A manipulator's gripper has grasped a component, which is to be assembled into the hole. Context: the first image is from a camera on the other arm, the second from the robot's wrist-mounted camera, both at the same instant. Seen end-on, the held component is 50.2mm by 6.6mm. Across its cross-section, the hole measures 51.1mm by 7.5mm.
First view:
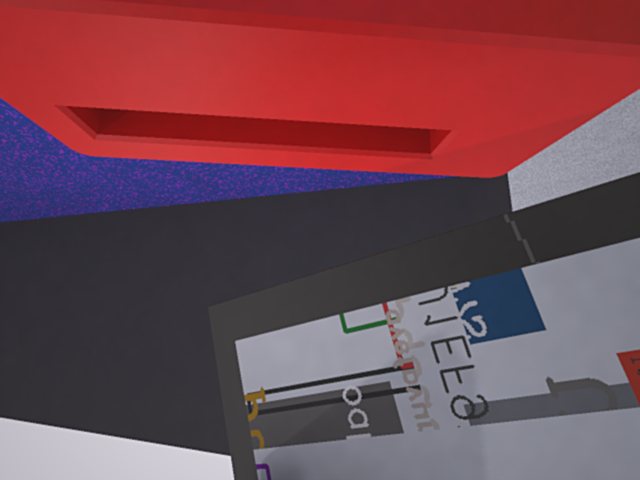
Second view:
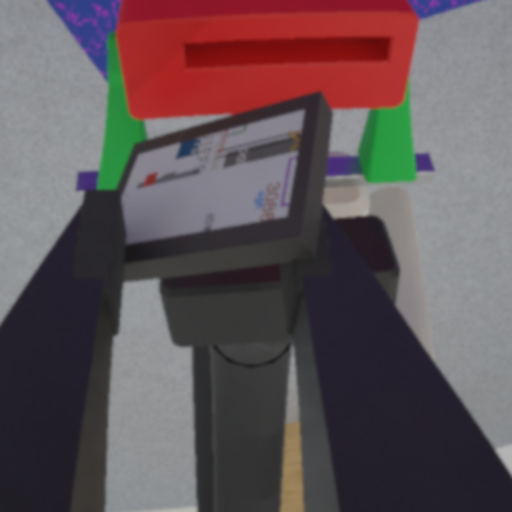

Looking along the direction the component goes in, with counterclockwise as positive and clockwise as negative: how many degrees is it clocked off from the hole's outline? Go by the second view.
28.2°

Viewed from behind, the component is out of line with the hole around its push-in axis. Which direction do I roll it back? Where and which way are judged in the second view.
Clockwise

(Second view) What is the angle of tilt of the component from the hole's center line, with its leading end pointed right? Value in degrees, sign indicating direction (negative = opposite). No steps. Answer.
15.1

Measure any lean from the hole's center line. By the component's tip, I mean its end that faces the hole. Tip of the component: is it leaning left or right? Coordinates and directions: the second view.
Right.

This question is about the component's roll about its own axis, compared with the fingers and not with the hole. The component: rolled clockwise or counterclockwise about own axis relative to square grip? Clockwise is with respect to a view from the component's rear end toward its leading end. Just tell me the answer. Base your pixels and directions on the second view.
Counterclockwise

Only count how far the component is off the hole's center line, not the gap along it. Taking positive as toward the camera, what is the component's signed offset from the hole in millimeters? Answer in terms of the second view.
-6 mm

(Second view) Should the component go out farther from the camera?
No

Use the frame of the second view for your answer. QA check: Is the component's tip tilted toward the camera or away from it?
The tip is tilted 1.8° toward the camera.

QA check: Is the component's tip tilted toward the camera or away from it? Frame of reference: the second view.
The tip is tilted 1.8° toward the camera.
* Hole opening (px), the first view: (267, 135)
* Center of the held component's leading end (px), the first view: (405, 249)
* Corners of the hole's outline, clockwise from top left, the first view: (62, 108), (453, 132), (431, 157), (96, 138)
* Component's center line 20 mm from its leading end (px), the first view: (469, 450)
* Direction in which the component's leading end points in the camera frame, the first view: [-0.23, -0.94, 0.25]
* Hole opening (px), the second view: (289, 52)
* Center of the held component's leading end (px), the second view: (226, 128)
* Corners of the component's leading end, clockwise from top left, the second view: (134, 143), (321, 90), (333, 112), (149, 160)
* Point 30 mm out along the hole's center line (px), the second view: (309, 132)
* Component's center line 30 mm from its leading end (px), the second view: (196, 233)
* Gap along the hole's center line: 17 mm
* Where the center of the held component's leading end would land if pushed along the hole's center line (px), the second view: (222, 83)
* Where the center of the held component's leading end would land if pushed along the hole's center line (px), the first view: (401, 108)

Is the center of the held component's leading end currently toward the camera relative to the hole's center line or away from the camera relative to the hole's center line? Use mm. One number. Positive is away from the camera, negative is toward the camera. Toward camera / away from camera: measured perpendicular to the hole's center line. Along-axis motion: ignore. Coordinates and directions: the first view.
-7
